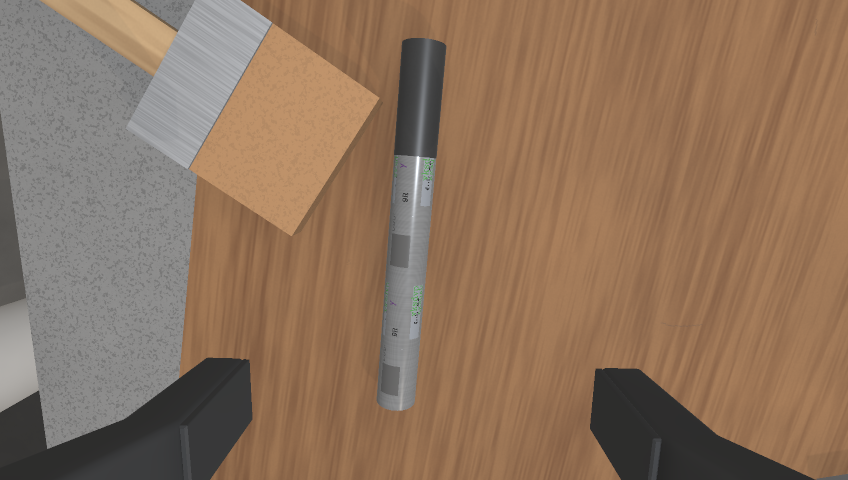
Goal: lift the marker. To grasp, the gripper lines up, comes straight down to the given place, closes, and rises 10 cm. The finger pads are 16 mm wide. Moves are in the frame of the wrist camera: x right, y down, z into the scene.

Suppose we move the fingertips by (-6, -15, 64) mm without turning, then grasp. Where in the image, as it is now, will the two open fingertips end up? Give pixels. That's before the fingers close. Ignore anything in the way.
(303, 292) and (513, 297)

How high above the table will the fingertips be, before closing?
12 mm

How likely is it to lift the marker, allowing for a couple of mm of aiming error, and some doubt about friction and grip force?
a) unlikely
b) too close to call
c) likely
b
